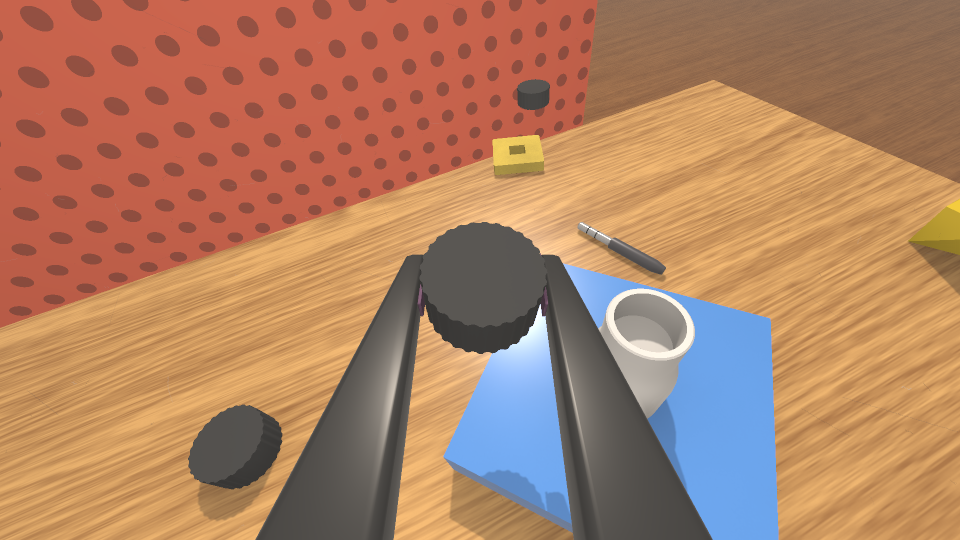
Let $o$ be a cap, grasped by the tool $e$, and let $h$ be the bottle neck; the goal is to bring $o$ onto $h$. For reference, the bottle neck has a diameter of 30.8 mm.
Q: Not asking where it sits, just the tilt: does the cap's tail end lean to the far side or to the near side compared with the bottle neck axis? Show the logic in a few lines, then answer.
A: Leading end at (482, 300)
10 mm back along its center line: (482, 285)
If it were straight, that would be at (478, 283)
The difference has a component of 1.1 px to the near side
At about 2.57 px/mm, that's 1.1 / 2.57 = 0.4 mm
Its tail end leans asin(0.4 / 10) = 2° that way, so its leading end points to the far side
Answer: near side
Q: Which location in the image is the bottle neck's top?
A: (649, 321)
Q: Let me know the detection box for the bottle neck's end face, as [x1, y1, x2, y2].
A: [608, 288, 693, 358]
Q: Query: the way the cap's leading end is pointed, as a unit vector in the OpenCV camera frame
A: [-0.02, 0.58, 0.81]
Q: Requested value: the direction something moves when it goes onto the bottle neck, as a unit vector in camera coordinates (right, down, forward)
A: [0.11, 0.64, 0.76]
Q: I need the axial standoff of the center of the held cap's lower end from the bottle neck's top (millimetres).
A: 18.8
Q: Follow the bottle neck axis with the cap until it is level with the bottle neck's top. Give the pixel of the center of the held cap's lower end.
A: (487, 328)
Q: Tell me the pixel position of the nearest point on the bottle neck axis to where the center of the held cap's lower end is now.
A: (664, 291)
